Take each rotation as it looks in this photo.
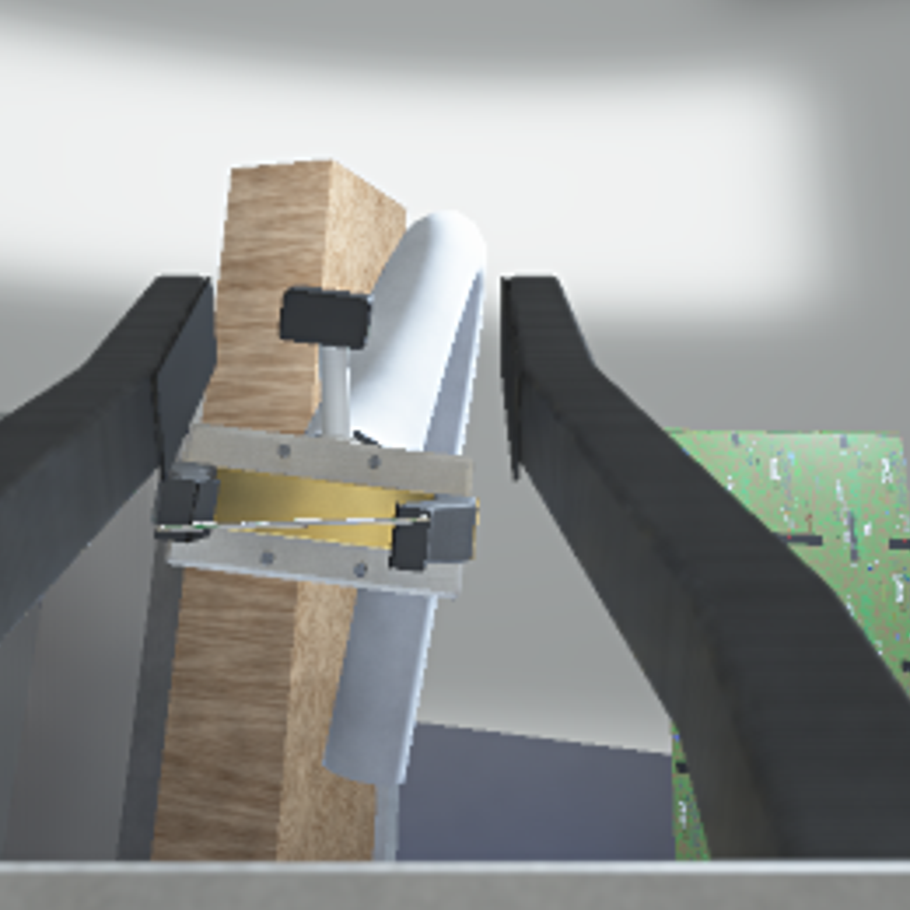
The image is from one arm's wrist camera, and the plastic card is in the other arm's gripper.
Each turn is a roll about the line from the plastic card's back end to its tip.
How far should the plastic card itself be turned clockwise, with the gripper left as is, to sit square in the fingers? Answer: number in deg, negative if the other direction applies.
8

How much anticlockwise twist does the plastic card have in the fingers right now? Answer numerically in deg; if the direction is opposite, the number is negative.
8
